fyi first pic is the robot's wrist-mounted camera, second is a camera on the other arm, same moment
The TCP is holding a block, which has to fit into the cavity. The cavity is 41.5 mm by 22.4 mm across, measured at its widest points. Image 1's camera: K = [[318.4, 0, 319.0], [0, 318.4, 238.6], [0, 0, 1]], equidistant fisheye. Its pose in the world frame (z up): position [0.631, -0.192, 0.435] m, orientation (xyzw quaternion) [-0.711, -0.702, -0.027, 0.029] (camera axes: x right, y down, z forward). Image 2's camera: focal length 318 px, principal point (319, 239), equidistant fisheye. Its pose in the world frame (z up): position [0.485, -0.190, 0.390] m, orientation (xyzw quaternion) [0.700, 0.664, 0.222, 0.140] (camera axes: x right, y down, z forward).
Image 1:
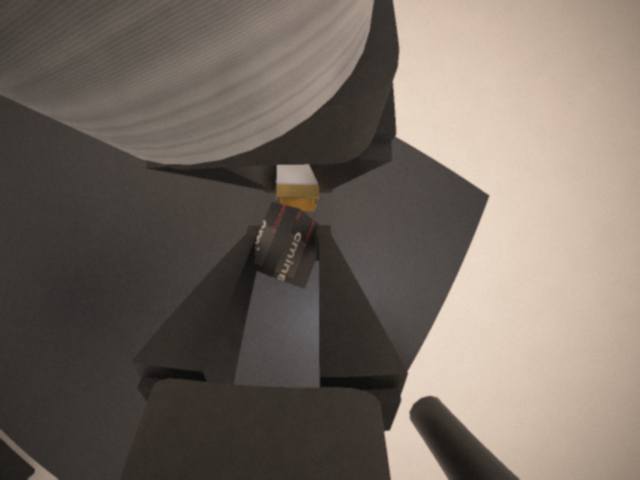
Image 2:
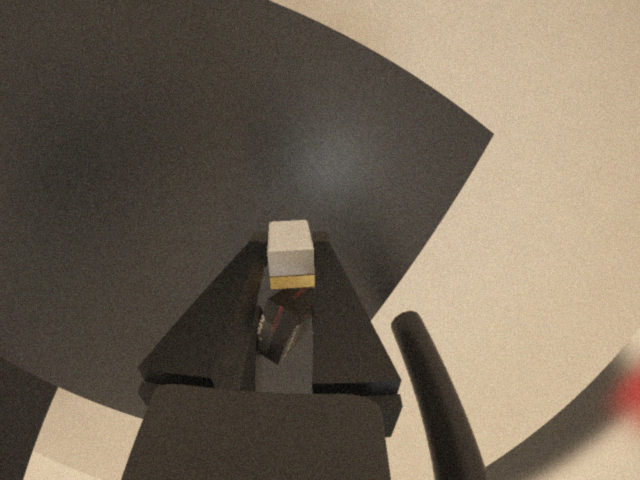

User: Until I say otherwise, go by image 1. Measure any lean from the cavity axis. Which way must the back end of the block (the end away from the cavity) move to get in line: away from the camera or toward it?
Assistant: Away from the camera

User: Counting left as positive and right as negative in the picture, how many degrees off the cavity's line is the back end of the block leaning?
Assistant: 21°

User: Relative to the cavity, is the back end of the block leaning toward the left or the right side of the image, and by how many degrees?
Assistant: Toward the left side, 21 degrees

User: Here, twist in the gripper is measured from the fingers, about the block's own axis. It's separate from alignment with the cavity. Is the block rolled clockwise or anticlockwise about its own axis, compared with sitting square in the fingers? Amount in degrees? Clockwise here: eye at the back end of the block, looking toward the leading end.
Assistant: Anticlockwise, 26°

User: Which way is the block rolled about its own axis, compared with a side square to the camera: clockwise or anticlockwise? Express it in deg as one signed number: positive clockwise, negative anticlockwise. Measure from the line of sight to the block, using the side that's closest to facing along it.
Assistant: -33

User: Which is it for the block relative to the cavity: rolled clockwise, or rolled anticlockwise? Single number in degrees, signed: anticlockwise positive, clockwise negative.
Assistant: 30

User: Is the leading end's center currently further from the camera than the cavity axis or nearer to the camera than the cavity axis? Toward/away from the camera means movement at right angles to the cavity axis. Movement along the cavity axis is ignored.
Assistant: Nearer

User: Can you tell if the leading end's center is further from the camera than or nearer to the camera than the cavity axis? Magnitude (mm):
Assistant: Nearer, 15 mm
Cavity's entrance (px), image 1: (297, 205)
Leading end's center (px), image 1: (300, 216)
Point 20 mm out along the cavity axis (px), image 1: (296, 233)
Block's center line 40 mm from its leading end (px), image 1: (277, 275)
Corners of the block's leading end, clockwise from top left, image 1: (271, 201), (300, 208), (327, 230), (301, 223)
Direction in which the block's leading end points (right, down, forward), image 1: [0.36, -0.92, 0.14]
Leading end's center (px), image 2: (296, 295)
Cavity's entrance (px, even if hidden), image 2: (291, 269)
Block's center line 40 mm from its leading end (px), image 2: (279, 341)
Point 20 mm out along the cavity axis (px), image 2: (292, 294)
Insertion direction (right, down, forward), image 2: [-0.01, -0.91, -0.41]
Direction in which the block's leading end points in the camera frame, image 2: [0.34, -0.88, -0.32]
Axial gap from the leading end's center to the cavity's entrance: 11 mm
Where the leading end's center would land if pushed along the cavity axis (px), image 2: (296, 281)
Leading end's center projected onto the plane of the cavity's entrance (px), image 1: (301, 200)

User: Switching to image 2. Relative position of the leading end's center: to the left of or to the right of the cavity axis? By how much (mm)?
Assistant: Right, 3 mm

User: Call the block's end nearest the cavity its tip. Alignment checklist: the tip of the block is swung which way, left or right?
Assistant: right
